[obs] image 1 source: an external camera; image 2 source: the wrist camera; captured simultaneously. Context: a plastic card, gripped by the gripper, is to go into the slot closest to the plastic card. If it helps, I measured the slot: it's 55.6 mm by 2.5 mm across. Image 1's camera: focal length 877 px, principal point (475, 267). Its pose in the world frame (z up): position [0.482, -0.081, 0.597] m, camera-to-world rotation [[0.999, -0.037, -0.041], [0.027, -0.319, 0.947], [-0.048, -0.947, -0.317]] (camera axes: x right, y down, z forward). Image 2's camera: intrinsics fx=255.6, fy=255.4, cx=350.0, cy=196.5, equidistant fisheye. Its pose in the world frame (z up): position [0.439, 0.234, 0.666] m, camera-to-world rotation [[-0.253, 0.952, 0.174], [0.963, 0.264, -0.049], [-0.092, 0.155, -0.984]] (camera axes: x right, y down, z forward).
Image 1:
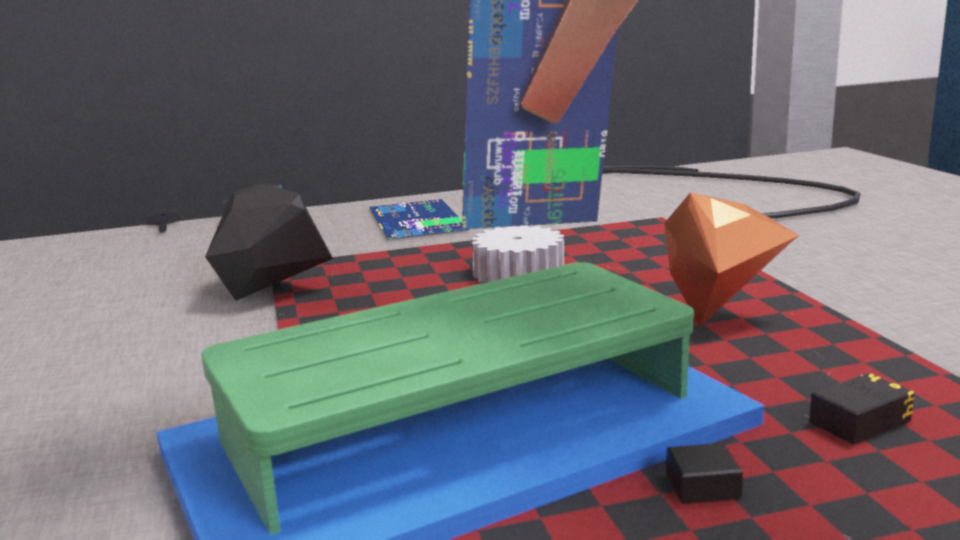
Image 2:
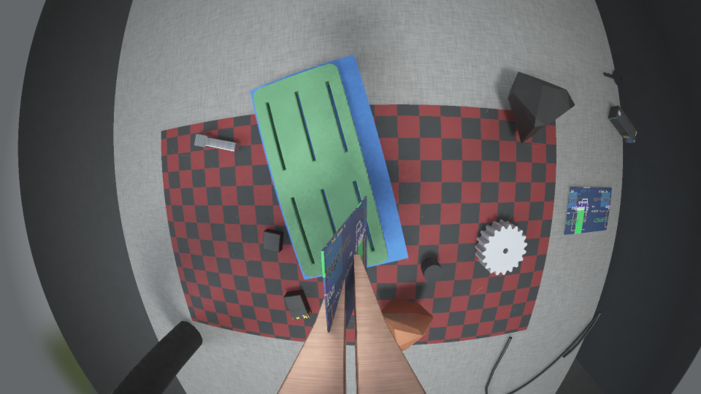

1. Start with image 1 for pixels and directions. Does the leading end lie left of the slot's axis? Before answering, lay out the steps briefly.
Leading end at (530, 225), slot at (516, 285)
Gap along the axis ≈ 22.7 mm
Pushed straight in, it lands at (532, 281)
Its miss has a component of 16.4 px right
Scale that way ≈ 2.58 px/mm
Offset = 16.4 / 2.58 = 6.4 mm
Answer: No
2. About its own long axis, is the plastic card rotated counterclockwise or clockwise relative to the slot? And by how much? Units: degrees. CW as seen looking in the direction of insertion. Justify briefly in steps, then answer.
Across its leading end, its midline runs from (465, 229) to (593, 221)
Matched to the slot, that would run from (471, 235) to (585, 215)
So it's rolled about 15° clockwise
Answer: Clockwise, 15°
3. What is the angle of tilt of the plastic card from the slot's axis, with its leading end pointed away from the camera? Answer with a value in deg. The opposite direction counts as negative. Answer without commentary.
6
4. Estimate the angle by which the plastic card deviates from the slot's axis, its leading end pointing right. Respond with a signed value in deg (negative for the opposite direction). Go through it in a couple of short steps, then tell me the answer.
Leading end at (530, 225)
50 mm back along its center line: (539, 96)
If it were straight, that would be at (526, 93)
The difference has a component of 12.5 px right
At about 2.78 px/mm, that's 12.5 / 2.78 = 4.5 mm
Its rear end leans asin(4.5 / 50) = 5° that way, so its leading end points left
Answer: -5
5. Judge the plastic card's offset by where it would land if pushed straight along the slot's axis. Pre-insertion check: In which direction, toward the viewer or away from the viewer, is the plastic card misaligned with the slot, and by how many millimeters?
Away from the viewer, 4.3 mm
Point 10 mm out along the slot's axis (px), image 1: (515, 261)
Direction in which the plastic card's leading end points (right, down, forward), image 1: [-0.04, 0.91, 0.42]
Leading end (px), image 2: (366, 235)
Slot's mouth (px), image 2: (364, 217)
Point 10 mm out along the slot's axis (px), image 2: (363, 220)
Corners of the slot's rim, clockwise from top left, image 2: (352, 181), (356, 180), (374, 250), (371, 251)
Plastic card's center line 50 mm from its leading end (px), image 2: (349, 271)
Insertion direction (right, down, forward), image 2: [0.09, -0.16, 0.98]
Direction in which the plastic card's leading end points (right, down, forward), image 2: [0.22, -0.21, 0.95]
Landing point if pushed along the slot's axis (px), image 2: (367, 226)
